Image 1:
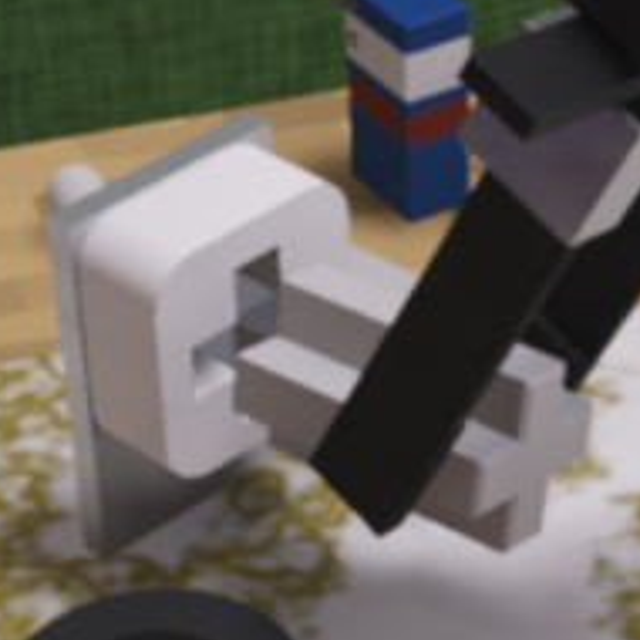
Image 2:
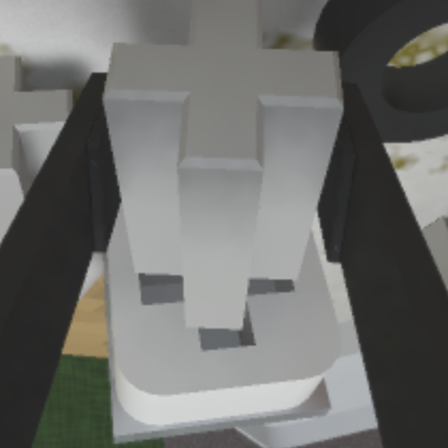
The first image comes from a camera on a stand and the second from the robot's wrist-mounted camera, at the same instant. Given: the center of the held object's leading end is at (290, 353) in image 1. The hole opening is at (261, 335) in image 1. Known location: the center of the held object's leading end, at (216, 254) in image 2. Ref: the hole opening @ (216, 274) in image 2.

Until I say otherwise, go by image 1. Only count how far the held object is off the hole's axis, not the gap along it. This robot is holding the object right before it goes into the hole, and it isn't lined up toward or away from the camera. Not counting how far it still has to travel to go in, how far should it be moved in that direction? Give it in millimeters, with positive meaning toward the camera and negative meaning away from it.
+1 mm
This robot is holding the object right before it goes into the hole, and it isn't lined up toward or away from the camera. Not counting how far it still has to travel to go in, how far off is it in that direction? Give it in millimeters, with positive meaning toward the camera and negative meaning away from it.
-1 mm
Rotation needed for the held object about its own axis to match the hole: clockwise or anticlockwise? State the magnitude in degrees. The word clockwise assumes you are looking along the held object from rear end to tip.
11 degrees anticlockwise
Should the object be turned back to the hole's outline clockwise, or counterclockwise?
counterclockwise
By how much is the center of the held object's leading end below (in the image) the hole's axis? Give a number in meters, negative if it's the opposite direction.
0.000
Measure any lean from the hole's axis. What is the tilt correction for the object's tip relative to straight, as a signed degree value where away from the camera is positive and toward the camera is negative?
+4°
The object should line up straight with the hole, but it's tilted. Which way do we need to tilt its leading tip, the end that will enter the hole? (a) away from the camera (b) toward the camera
a
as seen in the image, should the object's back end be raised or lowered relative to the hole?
it should be lowered.
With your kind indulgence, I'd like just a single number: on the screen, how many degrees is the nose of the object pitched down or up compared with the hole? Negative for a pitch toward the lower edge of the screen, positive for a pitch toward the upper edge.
-4°
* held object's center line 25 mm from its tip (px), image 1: (378, 392)
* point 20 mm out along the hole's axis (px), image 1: (324, 370)
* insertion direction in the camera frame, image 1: [-0.69, -0.44, 0.57]
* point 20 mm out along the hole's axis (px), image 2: (225, 236)
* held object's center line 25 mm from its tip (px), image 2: (219, 202)
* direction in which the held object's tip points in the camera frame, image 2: [-0.02, 0.58, 0.81]
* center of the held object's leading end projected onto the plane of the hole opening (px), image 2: (213, 270)
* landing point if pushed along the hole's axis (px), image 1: (263, 338)
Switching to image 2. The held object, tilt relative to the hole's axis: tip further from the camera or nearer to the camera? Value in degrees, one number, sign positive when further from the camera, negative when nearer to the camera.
2
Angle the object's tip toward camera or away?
toward
